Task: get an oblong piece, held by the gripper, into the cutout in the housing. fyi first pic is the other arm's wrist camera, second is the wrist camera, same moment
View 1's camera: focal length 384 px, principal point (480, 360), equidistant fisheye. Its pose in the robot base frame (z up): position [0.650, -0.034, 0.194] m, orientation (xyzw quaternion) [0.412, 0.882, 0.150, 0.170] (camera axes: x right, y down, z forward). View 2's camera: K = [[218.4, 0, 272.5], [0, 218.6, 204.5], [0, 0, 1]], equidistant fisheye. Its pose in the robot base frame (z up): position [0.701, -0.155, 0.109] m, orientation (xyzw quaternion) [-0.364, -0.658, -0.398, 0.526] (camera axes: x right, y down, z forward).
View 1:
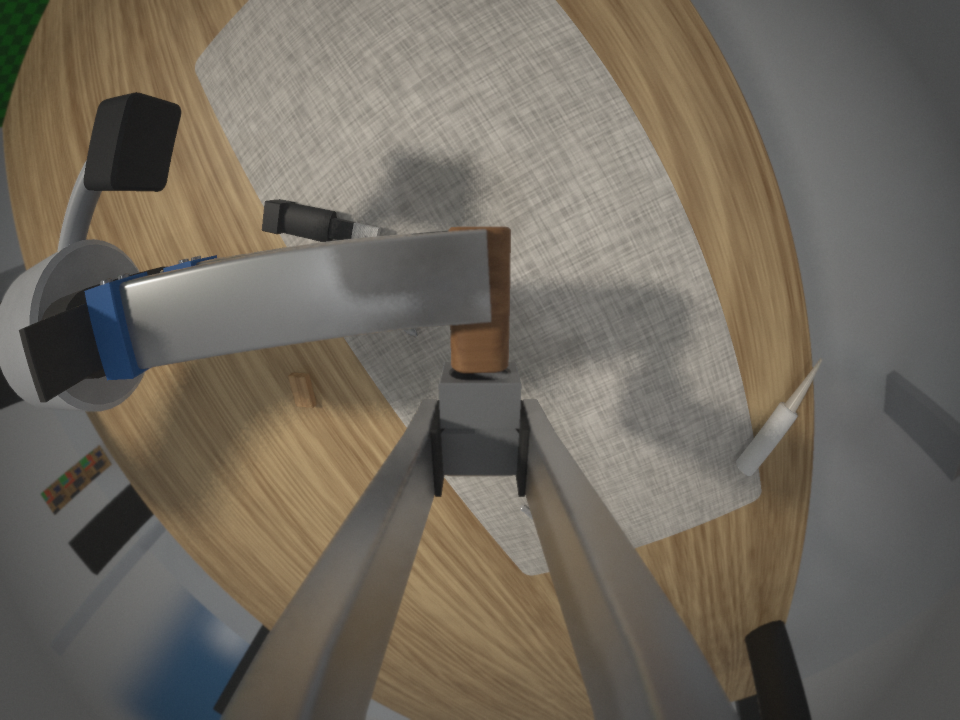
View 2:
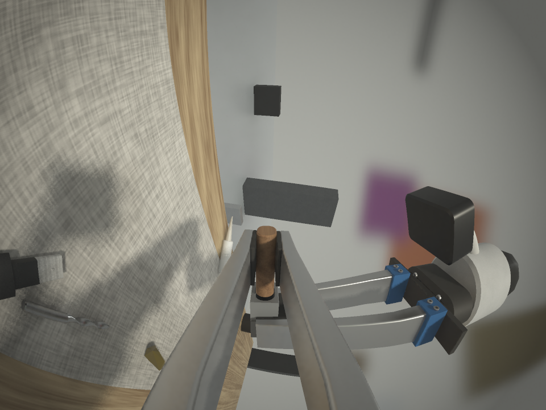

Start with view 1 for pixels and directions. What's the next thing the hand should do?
It's lined up and straight, so slide it straight in.
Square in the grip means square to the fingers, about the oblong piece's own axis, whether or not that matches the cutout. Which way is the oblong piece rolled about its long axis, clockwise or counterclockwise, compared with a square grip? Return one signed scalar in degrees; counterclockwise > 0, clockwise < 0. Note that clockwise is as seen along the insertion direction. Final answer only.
0
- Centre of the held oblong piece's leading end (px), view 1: (479, 367)
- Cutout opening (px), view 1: (479, 371)
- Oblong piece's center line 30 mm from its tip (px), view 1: (479, 262)
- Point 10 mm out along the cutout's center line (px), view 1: (479, 338)
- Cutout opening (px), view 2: (264, 291)
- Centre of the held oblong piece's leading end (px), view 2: (264, 289)
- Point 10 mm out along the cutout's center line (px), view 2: (265, 278)
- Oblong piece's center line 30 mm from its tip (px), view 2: (266, 246)
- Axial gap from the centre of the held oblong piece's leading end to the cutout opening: 2 mm
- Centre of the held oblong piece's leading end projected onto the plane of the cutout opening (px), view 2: (264, 291)
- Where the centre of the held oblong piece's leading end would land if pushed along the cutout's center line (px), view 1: (479, 371)
